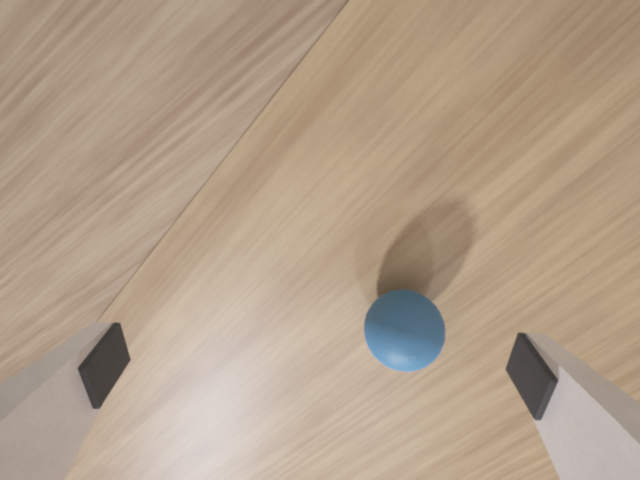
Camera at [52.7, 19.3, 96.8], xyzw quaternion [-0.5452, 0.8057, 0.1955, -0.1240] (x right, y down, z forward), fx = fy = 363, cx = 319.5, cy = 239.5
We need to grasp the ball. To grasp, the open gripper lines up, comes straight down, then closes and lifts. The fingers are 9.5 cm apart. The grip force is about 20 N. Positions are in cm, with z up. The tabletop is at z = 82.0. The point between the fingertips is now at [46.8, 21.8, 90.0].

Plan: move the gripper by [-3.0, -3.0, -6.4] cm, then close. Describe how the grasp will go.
The fingers miss it, and close on air.

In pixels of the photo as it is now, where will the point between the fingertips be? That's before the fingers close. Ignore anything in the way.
[413, 269]

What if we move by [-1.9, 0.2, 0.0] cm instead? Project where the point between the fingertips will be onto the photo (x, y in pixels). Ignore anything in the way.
[337, 397]

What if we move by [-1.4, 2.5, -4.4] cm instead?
[273, 307]

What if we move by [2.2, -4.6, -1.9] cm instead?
[459, 174]

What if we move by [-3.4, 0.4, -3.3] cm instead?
[345, 352]
